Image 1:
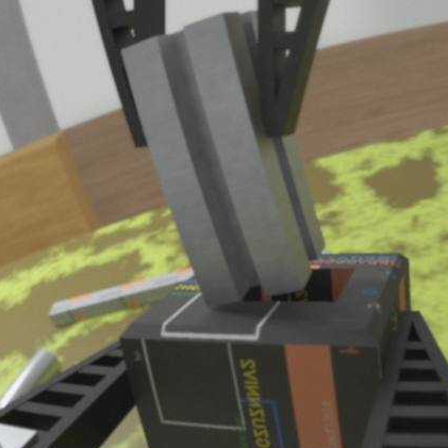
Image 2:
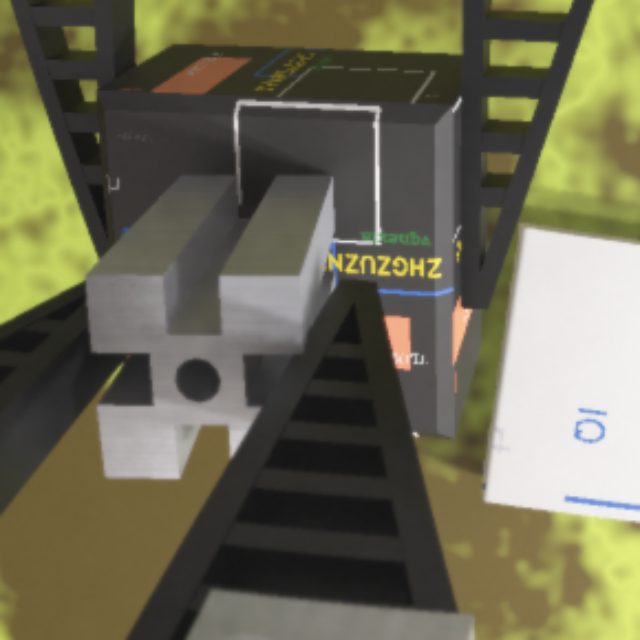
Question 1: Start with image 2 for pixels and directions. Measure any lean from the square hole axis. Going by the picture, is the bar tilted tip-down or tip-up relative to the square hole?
tip-down

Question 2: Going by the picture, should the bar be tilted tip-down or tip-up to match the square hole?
tip-up

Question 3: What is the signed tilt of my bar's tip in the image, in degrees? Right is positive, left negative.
-11°

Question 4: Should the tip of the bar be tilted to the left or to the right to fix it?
The tip should be tilted to the right.

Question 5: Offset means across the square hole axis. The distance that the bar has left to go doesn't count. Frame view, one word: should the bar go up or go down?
down

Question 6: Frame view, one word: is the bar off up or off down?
up

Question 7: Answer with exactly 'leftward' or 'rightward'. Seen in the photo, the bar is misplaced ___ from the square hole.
rightward
